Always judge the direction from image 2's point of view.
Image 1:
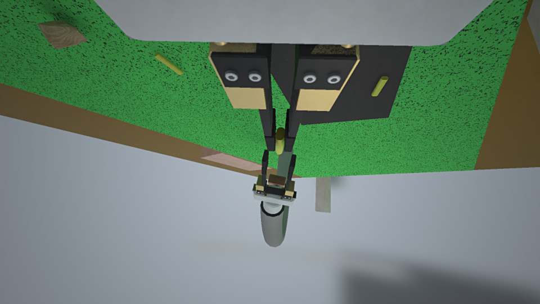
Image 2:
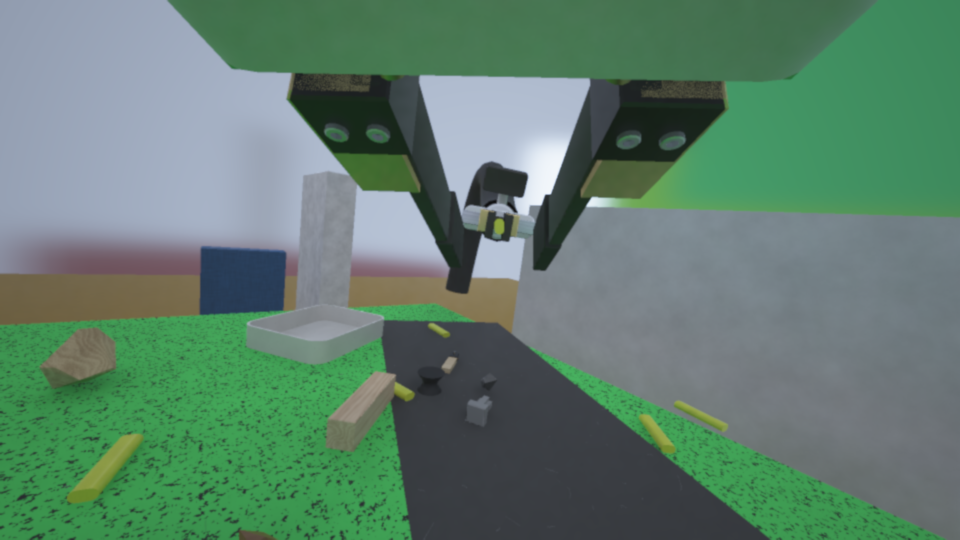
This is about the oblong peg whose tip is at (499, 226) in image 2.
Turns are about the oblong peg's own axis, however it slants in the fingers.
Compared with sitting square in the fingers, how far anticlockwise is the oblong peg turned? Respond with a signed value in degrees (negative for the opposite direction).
+12
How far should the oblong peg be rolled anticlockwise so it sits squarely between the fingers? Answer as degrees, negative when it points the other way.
-12
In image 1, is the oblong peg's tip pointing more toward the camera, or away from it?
Away
